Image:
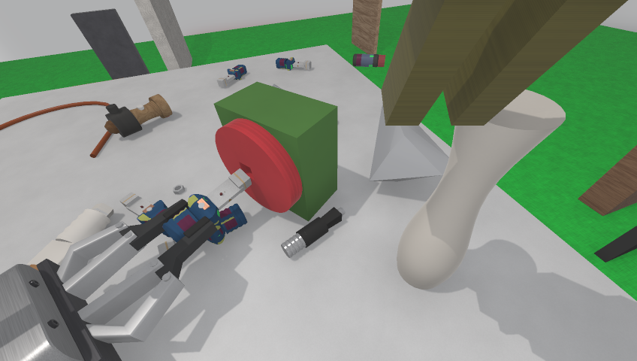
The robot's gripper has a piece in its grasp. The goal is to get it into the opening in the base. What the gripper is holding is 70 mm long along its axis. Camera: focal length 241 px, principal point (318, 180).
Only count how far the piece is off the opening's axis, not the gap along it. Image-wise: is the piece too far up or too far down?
Too far down

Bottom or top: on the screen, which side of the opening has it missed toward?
bottom

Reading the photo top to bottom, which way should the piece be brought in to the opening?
Toward the top

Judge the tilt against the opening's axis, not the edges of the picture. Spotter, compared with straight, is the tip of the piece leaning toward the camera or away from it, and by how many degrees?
Toward the camera, 10°

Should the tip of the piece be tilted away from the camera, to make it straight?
Yes
